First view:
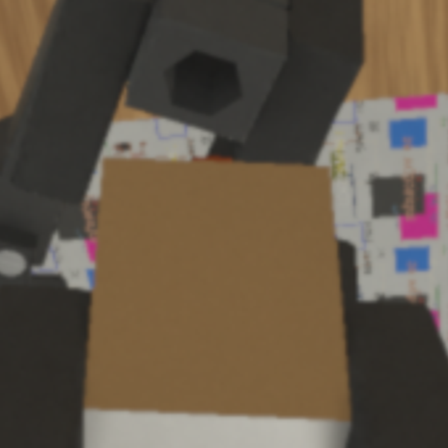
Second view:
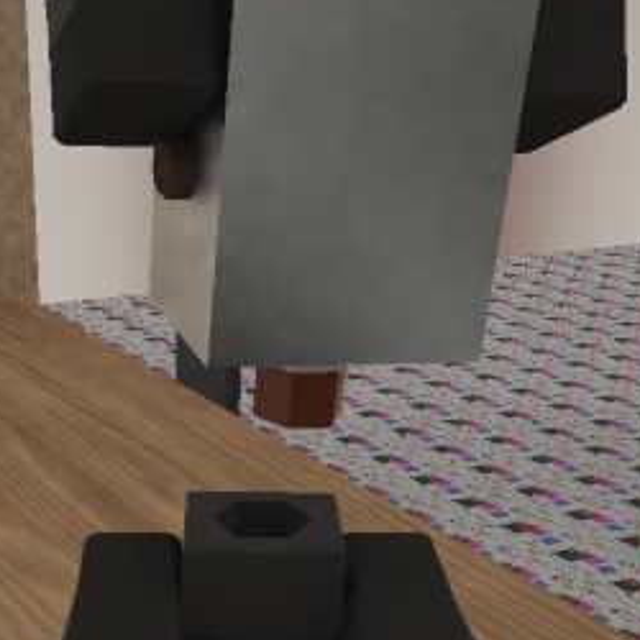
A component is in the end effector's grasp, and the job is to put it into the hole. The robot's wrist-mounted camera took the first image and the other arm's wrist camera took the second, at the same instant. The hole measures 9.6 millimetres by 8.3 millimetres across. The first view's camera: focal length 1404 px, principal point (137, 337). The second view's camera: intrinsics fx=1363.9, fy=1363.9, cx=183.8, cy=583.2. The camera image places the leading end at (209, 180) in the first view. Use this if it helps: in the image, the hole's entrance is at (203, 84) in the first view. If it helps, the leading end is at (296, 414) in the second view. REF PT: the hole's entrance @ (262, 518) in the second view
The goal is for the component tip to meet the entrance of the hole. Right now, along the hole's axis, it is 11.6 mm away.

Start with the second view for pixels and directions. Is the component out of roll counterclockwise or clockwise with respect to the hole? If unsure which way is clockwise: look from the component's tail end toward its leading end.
Counterclockwise
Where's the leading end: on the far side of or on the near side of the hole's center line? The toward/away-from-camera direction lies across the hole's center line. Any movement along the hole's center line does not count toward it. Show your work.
The second view: leading end at (296, 414), hole at (262, 518)
The first view: leading end at (209, 180), hole at (203, 84)
Let g be the gap along the axis, d the offset away from the second view's camera, and s the offset to the right in the second view
s ≈ 2.8 mm
In the second view it looks 9.2 mm out along the axis: 0.91 g + 0.41 d = 9.2
In the first view it looks 10.3 mm out along the axis: 0.62 g - 0.74 d + 0.24 s = 10.3
Solving: g = 11.6 mm, d = -3.3 mm
Final answer: Near side
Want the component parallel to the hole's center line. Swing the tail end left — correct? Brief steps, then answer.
Leading end at (296, 414)
30 mm back along its center line: (334, 53)
If it were straight, that would be at (310, 52)
The difference has a component of 23.7 px right
At about 12.81 px/mm, that's 23.7 / 12.81 = 1.9 mm
Its tail end leans asin(1.9 / 30) = 4° that way, so its leading end points left
Final answer: Yes
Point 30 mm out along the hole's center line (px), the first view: (185, 274)
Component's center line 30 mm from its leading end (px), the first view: (209, 395)
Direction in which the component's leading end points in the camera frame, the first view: [0.03, -0.76, 0.64]
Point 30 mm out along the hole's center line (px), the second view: (271, 195)
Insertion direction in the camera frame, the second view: [0.00, 0.89, 0.46]
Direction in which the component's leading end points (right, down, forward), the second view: [-0.06, 0.89, 0.46]
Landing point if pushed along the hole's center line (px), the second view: (292, 533)
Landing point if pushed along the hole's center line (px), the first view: (215, 112)
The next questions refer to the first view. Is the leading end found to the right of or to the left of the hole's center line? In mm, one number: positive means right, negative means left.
1.6
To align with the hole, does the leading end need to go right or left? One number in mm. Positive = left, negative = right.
1.6
